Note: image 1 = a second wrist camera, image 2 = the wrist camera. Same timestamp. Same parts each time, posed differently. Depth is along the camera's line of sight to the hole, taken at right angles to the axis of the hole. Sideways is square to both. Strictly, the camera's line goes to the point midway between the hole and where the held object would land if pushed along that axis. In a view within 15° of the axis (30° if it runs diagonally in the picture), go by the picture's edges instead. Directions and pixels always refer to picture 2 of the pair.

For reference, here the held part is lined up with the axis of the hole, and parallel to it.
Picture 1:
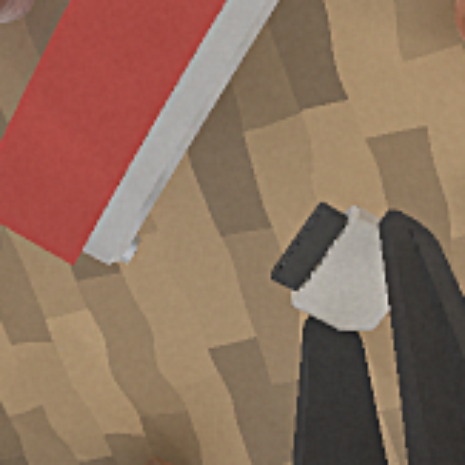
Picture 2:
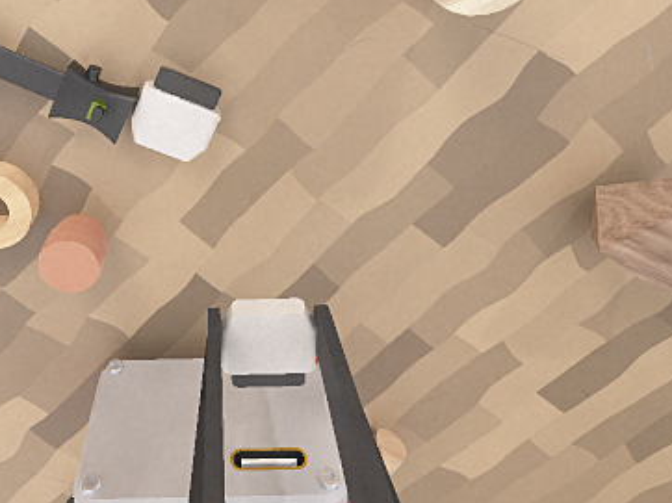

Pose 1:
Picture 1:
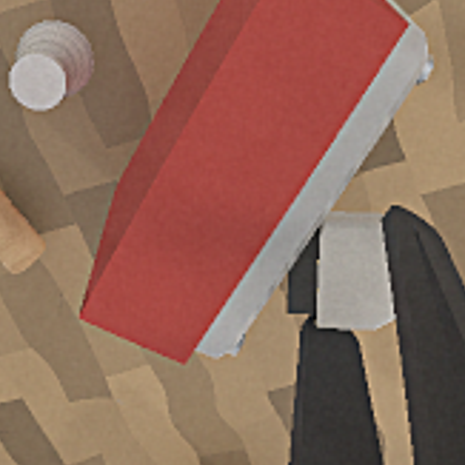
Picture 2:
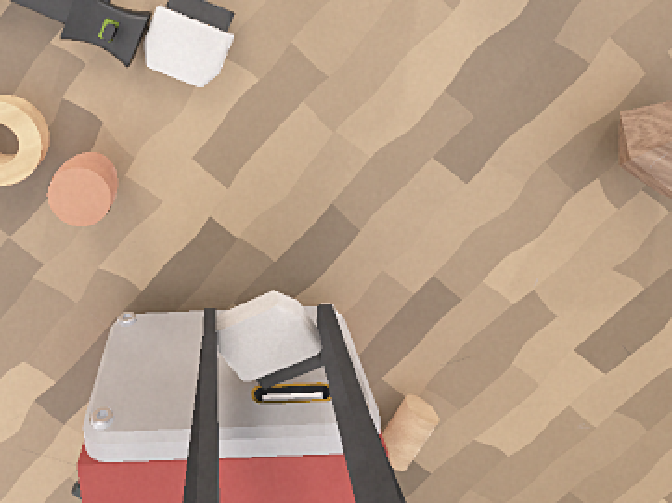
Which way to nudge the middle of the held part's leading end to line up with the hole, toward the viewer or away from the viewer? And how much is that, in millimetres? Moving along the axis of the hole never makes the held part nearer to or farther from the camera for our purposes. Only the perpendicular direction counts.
2.3 mm toward
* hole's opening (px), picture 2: [292, 393]

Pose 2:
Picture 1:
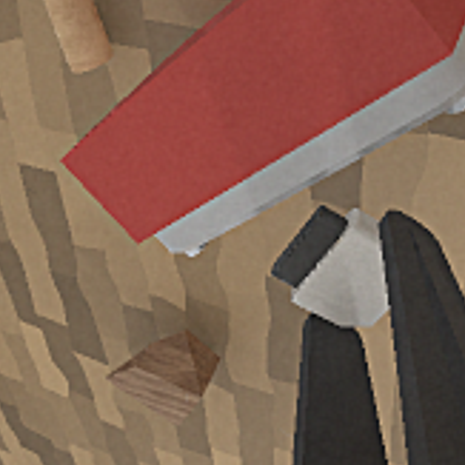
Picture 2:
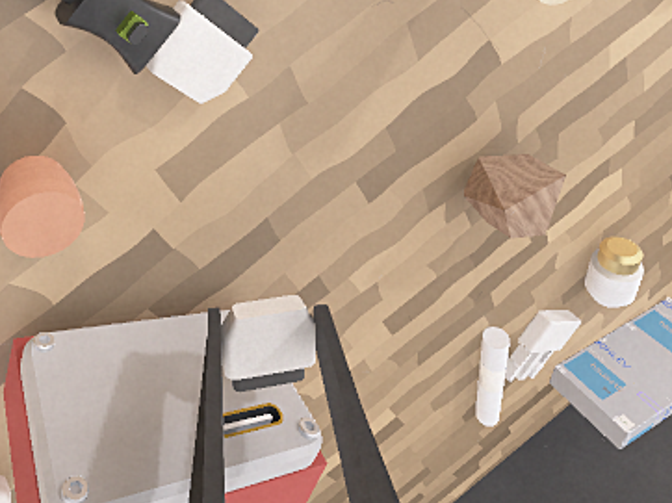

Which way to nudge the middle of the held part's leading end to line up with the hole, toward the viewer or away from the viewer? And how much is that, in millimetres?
2.6 mm toward
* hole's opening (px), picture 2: [248, 419]

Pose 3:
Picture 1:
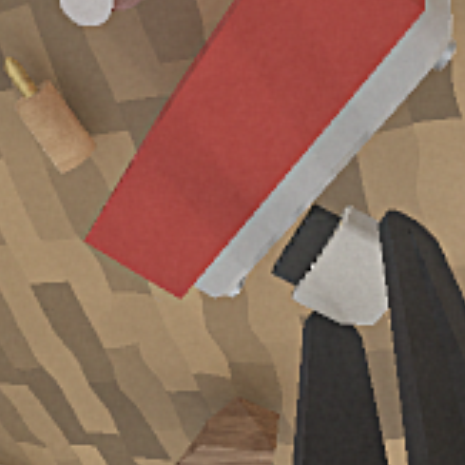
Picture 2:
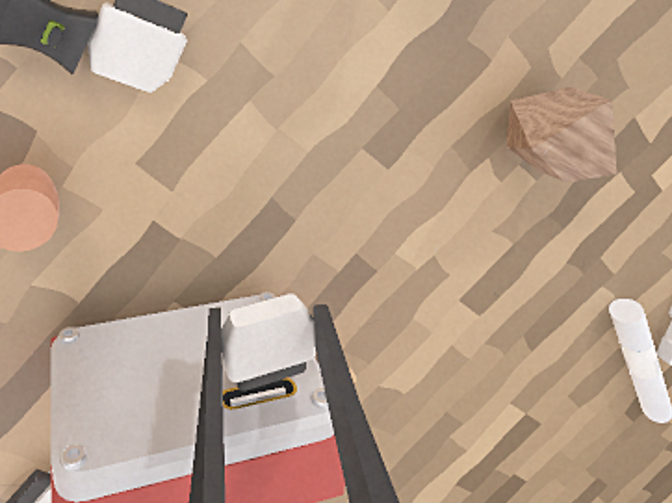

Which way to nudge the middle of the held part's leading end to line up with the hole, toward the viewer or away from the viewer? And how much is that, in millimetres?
1.3 mm toward
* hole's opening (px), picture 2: [258, 392]

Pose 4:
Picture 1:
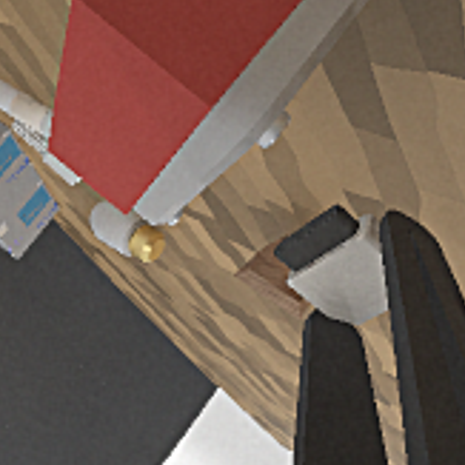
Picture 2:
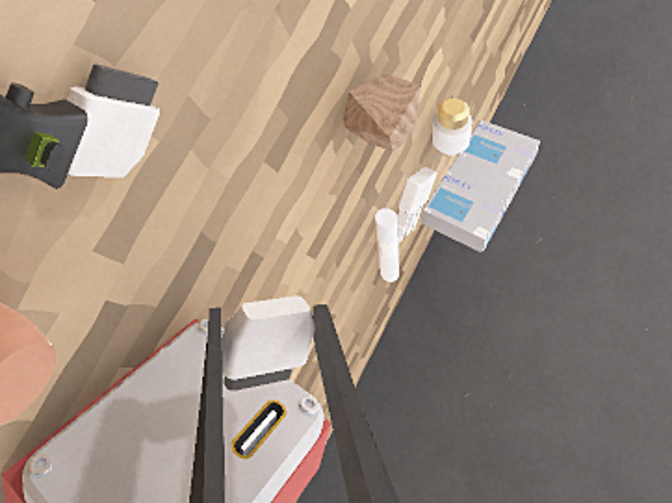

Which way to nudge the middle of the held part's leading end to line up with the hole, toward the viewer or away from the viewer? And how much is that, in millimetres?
2.1 mm away
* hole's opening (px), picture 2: [259, 427]
